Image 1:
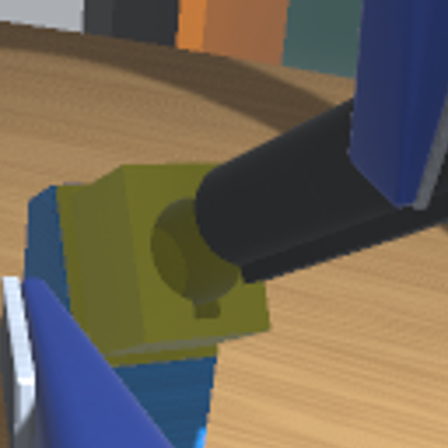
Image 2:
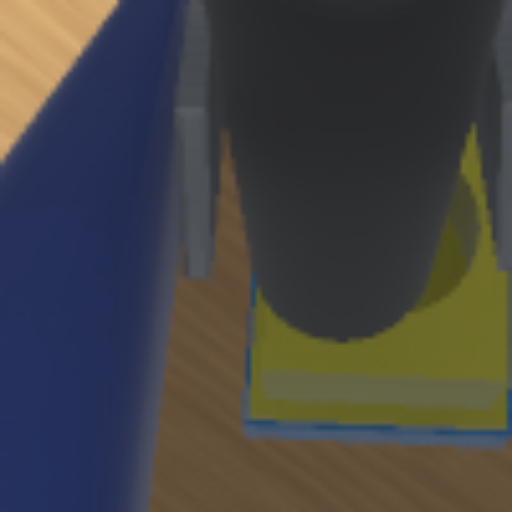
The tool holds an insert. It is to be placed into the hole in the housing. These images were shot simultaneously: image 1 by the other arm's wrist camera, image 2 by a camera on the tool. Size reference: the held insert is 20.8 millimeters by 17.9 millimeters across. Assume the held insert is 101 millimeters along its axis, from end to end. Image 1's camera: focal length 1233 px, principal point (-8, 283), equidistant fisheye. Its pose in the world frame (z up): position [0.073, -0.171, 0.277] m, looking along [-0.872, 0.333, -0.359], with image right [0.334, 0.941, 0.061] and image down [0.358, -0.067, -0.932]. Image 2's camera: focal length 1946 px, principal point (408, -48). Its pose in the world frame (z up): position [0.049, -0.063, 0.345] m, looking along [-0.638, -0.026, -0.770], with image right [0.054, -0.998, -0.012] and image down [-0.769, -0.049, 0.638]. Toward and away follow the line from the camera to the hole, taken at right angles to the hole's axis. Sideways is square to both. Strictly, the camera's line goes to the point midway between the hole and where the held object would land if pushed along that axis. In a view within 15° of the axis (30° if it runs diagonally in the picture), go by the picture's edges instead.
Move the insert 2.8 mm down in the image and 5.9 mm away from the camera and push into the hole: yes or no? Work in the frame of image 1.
No. That move goes the wrong way. Roll the insert 4° clockwise, as seen from its rear end. Shift the insert 2.8 mm down in the image and 5.9 mm towards the camera. Then guide it straight in.
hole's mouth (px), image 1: (198, 249)
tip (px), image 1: (239, 214)
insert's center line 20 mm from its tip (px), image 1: (303, 187)
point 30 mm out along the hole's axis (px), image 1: (291, 212)
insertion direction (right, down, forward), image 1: [-0.32, 0.16, 0.93]
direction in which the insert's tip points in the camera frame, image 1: [-0.32, 0.16, 0.93]
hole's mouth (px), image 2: (390, 224)
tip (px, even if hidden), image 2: (341, 250)
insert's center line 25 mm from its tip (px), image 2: (344, 192)
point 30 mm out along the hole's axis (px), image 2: (401, 152)
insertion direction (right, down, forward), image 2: [-0.04, 0.34, 0.94]
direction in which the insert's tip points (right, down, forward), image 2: [-0.04, 0.34, 0.94]
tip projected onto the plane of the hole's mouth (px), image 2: (341, 264)
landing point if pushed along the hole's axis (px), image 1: (219, 223)
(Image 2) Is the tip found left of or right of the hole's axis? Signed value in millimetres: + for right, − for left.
-5.0
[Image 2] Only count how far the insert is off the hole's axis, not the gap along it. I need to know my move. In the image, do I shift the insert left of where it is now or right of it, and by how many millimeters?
Right of it, 5.0 mm
